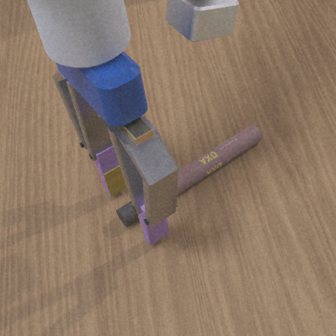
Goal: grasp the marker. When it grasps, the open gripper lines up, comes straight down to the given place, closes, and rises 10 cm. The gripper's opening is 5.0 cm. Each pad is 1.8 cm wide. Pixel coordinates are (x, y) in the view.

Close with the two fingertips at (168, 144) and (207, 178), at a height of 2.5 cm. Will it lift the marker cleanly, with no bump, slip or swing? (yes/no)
no
